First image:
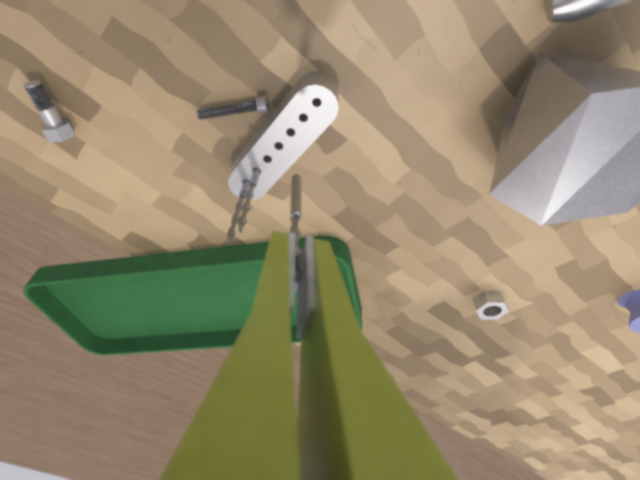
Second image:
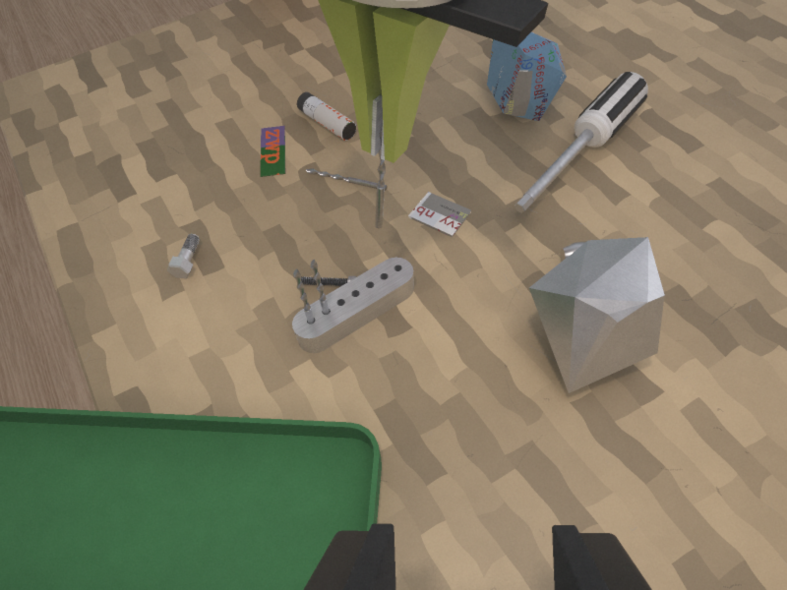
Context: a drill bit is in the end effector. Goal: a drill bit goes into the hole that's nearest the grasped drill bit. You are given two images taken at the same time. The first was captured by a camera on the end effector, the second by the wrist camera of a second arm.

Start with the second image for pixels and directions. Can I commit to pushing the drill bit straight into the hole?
Not yet. Swing the drill bit's tail end 7° left and 4° towards the camera, pivoting on its leading end. Shift the drill bit 1.6 mm away from the camera. Then guide it straight in.
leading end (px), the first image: (296, 178)
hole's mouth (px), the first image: (303, 117)
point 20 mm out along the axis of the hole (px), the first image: (299, 141)
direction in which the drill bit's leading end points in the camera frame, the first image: [-0.04, -0.61, 0.79]
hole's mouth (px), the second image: (384, 276)
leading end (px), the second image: (378, 226)
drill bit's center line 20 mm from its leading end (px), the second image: (380, 195)
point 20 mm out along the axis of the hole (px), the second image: (381, 254)
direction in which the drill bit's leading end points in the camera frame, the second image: [-0.06, 0.63, 0.77]
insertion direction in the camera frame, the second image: [0.06, 0.57, 0.82]
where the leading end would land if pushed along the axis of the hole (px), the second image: (384, 278)
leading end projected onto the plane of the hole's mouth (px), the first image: (305, 120)

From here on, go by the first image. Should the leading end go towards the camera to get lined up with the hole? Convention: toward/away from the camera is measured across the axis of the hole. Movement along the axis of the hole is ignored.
yes

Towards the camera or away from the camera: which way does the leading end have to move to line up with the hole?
towards

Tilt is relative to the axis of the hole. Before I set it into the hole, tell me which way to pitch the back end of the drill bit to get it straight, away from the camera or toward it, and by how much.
Away from the camera by 7°

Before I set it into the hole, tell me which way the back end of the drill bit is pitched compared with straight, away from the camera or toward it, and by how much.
Toward the camera by 7°

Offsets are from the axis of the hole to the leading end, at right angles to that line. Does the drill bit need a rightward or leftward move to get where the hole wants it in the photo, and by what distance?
Leftward, 1.0 mm

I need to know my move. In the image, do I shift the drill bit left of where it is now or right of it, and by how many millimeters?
Left of it, 1.0 mm
